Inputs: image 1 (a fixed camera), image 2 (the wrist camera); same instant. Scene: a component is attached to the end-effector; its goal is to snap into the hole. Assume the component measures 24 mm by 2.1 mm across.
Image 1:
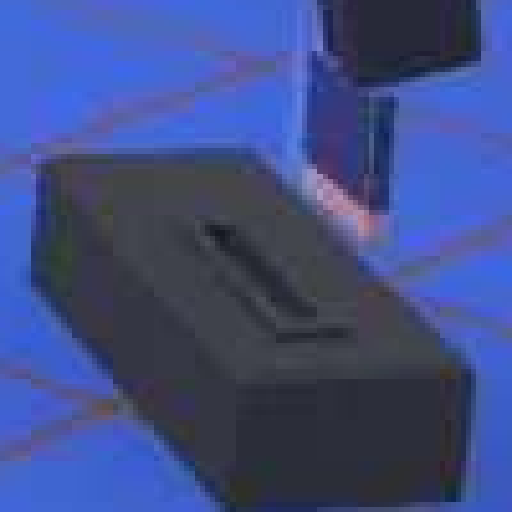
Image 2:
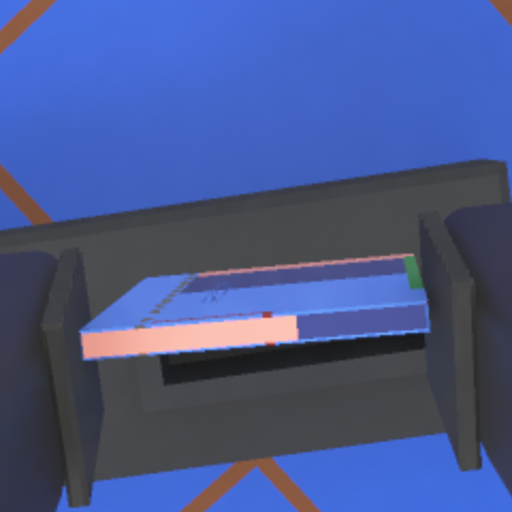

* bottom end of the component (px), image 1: (335, 207)
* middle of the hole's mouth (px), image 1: (260, 271)
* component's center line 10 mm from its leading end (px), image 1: (341, 113)
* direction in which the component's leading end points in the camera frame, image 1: [-0.02, 0.96, 0.26]
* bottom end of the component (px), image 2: (279, 277)
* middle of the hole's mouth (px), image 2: (293, 349)
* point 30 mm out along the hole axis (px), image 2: (307, 408)
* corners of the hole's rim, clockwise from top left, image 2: (158, 351), (424, 313), (428, 348), (163, 385)
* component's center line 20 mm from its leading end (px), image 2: (263, 307)
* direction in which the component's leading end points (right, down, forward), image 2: [0.12, -0.17, 0.98]
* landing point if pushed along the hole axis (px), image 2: (277, 270)
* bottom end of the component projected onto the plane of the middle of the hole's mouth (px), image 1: (328, 266)
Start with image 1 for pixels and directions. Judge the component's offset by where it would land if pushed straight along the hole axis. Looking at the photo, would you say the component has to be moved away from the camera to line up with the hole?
No
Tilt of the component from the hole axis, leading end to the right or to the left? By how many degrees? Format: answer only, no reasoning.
2° right
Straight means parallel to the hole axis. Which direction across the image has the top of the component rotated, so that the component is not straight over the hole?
Left
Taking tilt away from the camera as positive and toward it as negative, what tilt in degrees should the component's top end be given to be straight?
-4°
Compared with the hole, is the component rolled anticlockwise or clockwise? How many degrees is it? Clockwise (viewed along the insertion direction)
3° clockwise
